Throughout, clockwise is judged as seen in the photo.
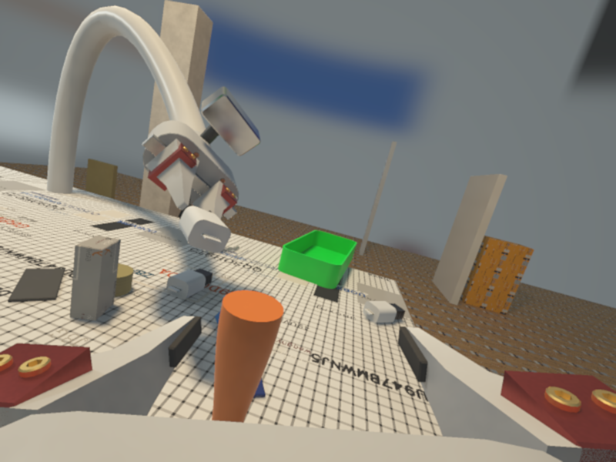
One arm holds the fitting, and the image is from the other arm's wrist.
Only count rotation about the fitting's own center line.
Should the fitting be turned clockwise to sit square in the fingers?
Yes
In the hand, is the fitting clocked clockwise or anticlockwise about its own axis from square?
Anticlockwise
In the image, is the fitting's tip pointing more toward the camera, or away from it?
Toward
